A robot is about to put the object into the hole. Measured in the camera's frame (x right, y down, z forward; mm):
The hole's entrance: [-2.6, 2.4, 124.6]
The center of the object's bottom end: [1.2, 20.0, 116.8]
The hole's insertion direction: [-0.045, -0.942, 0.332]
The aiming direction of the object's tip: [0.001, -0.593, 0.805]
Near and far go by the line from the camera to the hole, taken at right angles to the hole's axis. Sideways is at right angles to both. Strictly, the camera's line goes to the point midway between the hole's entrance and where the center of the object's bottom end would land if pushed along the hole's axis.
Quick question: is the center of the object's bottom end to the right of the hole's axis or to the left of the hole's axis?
right
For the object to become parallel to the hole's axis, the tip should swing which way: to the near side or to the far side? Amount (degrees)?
near side, 34°
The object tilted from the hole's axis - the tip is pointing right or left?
right
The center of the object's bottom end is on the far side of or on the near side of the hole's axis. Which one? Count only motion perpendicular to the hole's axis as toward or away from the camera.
near side
